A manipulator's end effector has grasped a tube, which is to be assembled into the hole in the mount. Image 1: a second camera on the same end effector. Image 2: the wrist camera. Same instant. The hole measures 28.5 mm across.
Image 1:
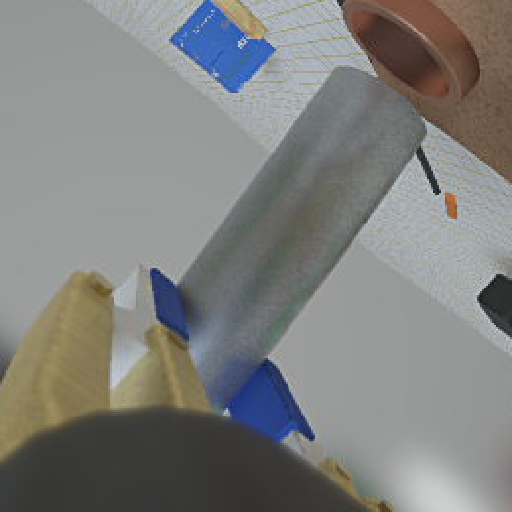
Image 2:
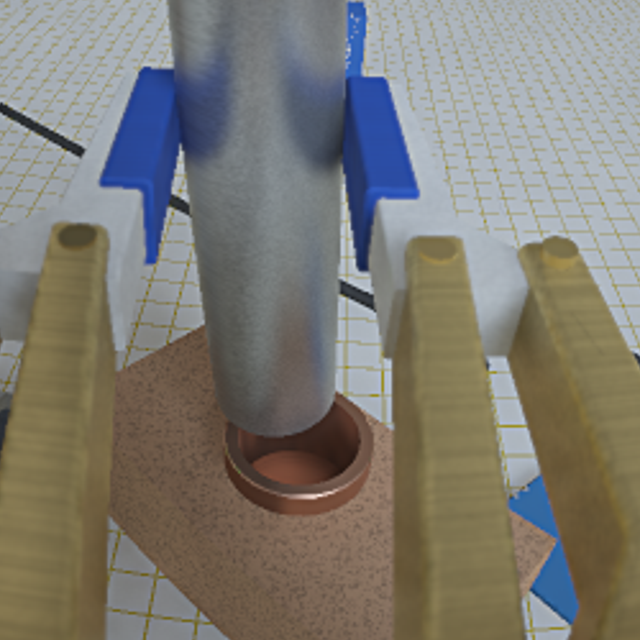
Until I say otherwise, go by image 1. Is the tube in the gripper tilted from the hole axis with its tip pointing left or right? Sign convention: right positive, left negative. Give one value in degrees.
-5.2

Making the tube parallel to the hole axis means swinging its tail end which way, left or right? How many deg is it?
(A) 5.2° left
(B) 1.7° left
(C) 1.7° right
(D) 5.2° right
A

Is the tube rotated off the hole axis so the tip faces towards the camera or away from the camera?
Away

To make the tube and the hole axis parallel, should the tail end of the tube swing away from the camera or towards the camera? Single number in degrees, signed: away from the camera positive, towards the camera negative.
4.3

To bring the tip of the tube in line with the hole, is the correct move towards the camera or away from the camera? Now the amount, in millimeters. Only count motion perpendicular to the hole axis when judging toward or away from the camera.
Towards, 7.7 mm

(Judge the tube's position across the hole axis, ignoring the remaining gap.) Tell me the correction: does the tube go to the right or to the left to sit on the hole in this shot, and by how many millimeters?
To the left, 3.9 millimeters
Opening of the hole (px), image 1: [399, 54]
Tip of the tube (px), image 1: [379, 103]
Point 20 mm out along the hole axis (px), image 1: [347, 114]
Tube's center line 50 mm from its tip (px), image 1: [261, 266]
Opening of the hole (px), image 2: [299, 436]
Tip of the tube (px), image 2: [275, 387]
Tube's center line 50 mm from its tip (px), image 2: [266, 227]
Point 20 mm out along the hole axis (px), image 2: [304, 380]
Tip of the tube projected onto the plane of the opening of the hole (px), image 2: [273, 415]
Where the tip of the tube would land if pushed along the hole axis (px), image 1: [404, 74]

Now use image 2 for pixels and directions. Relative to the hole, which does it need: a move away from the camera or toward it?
toward

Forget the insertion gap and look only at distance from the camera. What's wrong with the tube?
Too far from the camera.
